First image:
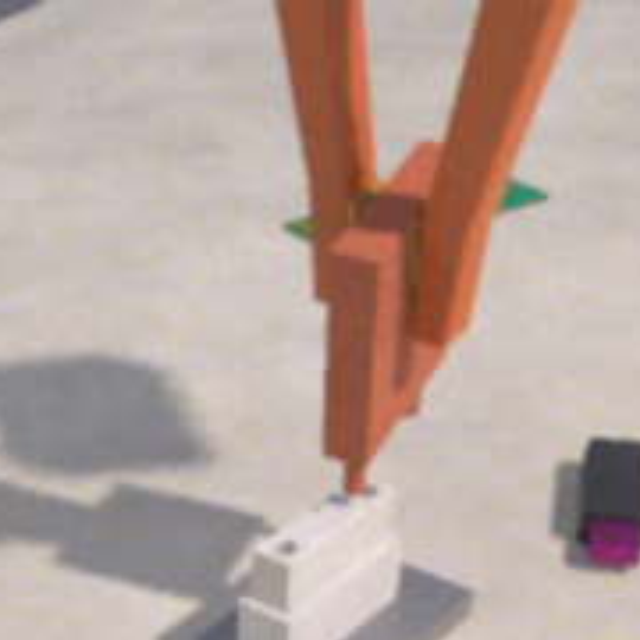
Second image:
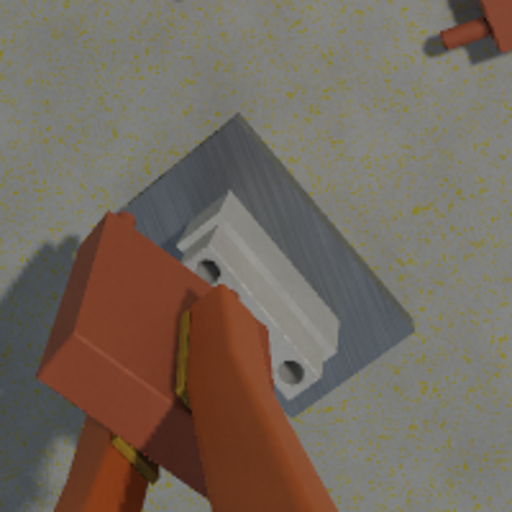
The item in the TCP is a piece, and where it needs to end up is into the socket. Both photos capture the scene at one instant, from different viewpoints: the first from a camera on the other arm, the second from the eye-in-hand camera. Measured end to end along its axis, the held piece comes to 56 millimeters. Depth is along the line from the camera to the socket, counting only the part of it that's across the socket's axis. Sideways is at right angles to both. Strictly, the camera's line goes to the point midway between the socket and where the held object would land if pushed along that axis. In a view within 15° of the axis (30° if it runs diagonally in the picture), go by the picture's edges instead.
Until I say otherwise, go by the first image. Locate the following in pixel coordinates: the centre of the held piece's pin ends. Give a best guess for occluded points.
[381, 450]

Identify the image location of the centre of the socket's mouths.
[325, 517]

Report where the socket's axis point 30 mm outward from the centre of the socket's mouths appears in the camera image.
[333, 380]

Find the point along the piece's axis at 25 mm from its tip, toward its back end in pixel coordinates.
[389, 348]

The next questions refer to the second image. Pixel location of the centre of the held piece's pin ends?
[176, 259]

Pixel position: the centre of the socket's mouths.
[248, 323]

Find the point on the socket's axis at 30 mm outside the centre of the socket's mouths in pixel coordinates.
[227, 398]

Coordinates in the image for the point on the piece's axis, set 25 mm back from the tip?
[170, 322]

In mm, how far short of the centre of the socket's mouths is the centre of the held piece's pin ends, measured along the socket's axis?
6 mm

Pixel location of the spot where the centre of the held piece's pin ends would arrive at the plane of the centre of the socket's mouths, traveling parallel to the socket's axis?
[182, 249]

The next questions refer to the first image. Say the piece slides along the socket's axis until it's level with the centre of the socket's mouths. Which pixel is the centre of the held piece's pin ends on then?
[379, 474]

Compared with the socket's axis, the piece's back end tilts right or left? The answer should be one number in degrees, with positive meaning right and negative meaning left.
-1

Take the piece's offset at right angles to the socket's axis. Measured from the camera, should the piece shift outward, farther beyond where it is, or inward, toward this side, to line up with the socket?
Inward

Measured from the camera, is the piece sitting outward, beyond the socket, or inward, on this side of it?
Outward

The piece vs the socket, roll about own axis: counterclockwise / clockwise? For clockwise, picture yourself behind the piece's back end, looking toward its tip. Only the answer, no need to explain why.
Counterclockwise

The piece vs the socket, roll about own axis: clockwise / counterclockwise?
Counterclockwise

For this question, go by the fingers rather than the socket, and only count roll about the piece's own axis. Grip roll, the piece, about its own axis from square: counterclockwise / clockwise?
Counterclockwise

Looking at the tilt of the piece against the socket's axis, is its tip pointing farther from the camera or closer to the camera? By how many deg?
10° farther

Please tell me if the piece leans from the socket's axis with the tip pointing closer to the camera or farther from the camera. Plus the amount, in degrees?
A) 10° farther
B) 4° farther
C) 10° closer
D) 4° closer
A
